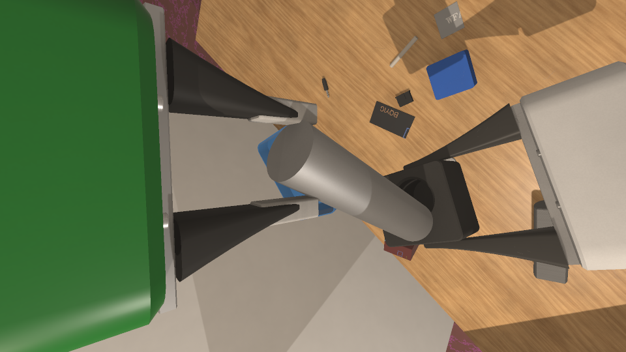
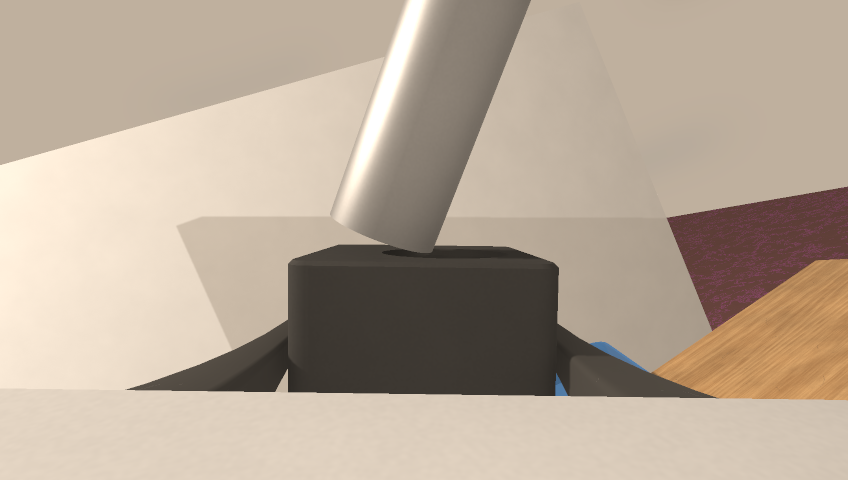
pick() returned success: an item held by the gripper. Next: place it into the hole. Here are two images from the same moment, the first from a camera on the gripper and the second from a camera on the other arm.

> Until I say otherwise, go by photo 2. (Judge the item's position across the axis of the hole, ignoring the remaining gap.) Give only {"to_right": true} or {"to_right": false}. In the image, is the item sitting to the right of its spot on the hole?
{"to_right": false}
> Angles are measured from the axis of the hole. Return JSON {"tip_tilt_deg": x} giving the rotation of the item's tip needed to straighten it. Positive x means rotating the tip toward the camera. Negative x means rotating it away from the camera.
{"tip_tilt_deg": 7}
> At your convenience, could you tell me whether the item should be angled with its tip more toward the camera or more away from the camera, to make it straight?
Toward
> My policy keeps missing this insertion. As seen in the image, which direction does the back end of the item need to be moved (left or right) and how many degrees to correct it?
Left, 20 degrees
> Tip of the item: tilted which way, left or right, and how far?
20° to the left
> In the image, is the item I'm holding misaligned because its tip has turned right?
No
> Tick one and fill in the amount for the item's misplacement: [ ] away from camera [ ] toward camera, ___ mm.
Away from camera, 2.4 mm
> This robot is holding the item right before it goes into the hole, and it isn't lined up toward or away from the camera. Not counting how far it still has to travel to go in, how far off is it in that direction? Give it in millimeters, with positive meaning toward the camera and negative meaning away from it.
-2.4 mm
